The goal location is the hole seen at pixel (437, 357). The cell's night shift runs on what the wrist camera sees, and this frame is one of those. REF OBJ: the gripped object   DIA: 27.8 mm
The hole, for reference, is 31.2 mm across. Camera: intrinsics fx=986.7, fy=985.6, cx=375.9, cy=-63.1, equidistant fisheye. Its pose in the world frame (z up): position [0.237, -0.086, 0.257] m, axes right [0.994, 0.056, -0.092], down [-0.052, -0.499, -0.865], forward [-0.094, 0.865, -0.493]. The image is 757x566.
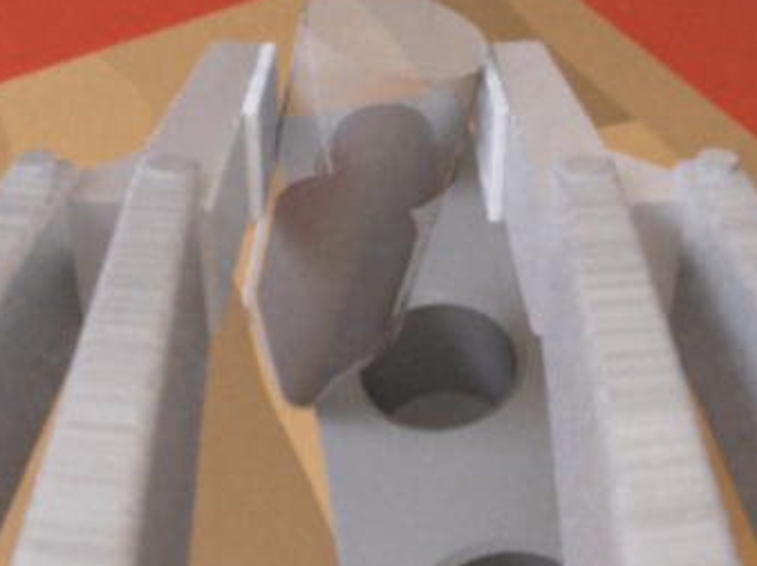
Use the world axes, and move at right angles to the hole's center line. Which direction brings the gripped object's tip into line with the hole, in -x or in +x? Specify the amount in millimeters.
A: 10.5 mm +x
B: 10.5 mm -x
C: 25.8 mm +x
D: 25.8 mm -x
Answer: C
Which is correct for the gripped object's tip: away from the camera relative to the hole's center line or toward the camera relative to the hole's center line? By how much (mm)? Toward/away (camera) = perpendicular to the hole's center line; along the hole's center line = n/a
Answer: 6.5 mm toward
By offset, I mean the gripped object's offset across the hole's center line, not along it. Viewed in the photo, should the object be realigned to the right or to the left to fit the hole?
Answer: Right
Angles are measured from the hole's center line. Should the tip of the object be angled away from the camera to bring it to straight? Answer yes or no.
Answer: yes
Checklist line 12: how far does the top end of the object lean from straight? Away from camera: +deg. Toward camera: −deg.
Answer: 6°
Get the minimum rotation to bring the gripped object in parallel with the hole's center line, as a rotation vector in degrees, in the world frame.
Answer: [10, -18, 0]
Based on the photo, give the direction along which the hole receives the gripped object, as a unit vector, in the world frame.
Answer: [0.00, 0.00, -1.00]
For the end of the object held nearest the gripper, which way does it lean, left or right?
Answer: right
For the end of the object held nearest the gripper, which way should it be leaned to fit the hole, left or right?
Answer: left
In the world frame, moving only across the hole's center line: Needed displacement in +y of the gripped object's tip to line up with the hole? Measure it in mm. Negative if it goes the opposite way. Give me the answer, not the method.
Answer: +11.9
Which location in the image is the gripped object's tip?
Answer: (297, 398)
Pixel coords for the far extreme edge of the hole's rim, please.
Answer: (423, 299)
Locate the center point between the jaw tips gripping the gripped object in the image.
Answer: (376, 93)
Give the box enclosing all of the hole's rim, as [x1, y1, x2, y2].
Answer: [357, 298, 516, 423]
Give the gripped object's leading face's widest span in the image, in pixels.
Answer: 37
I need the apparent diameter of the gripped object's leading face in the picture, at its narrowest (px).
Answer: 26
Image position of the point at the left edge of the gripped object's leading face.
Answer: (279, 396)
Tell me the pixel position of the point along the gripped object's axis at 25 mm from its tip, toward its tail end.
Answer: (322, 305)
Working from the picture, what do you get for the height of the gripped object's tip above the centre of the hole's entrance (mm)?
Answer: 3.4
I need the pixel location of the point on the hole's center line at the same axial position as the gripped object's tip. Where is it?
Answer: (436, 347)
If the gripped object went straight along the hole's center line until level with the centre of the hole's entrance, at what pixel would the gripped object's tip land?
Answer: (300, 407)
